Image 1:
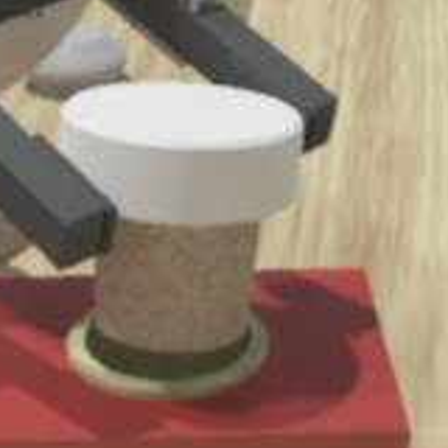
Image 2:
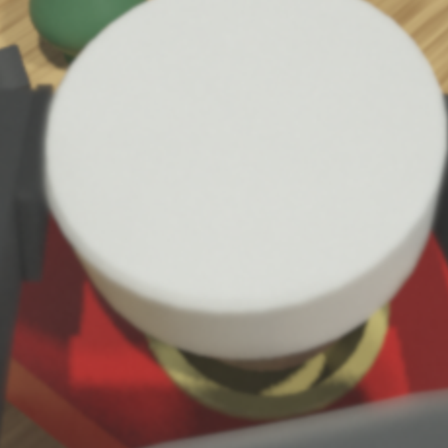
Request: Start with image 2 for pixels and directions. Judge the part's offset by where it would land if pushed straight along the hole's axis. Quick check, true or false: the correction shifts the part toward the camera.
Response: True
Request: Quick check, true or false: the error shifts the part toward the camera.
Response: False
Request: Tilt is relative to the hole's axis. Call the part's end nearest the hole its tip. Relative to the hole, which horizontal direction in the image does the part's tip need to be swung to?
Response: Left
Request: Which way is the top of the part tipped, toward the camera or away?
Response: toward
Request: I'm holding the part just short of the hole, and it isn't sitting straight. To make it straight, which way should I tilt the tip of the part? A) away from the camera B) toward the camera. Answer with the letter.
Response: B
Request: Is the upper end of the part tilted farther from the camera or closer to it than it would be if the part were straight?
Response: closer
